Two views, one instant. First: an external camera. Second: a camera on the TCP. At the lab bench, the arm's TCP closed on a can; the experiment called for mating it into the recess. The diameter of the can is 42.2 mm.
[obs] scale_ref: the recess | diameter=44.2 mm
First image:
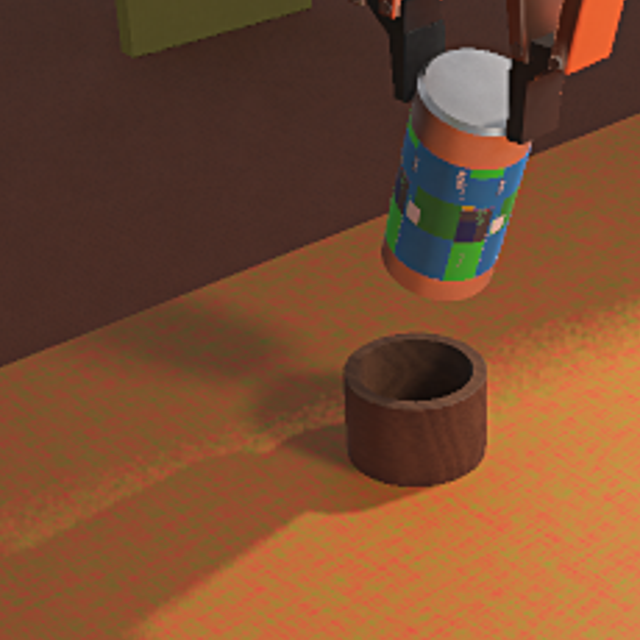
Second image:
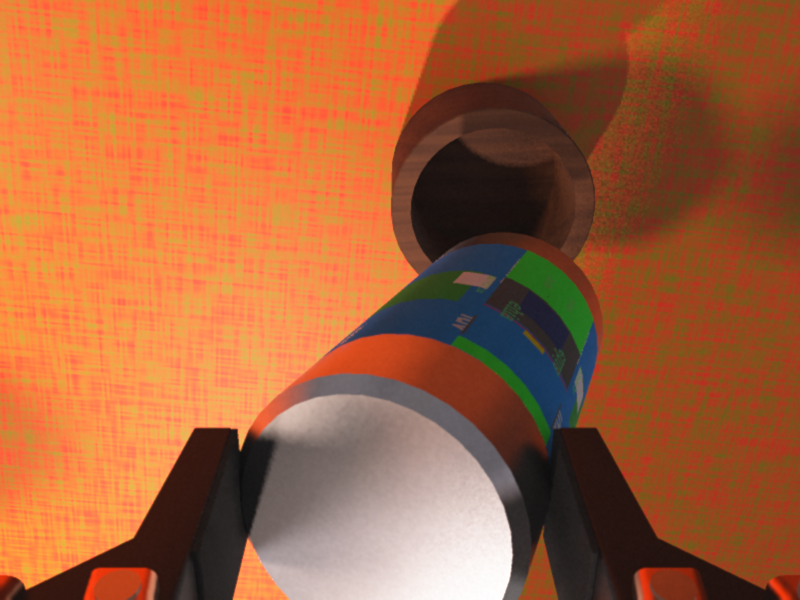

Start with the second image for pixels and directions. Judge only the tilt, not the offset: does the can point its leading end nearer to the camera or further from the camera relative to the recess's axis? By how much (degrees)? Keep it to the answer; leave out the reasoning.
further, 13°

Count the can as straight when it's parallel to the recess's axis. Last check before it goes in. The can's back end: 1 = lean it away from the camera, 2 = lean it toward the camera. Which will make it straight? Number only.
1

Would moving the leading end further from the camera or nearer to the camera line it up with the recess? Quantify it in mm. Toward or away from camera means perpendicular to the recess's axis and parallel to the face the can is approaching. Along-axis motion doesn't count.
nearer, 11 mm

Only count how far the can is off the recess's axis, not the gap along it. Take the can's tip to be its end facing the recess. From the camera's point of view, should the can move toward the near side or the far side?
Toward the near side.
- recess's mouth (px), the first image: [415, 369]
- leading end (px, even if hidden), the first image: [437, 261]
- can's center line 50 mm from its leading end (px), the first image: [461, 164]
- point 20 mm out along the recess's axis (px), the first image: [414, 324]
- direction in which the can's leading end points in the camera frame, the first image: [-0.24, 0.60, 0.76]
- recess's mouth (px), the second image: [493, 210]
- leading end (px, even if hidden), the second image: [508, 321]
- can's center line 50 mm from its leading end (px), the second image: [445, 414]
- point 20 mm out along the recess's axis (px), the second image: [502, 236]
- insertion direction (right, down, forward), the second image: [0.00, -0.42, 0.91]
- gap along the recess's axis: 42 mm
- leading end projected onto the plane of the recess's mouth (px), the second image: [488, 252]
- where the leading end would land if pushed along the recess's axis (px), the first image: [437, 357]

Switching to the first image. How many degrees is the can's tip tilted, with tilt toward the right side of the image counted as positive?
-10°

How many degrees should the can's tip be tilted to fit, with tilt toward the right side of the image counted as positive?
10°

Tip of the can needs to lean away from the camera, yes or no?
No
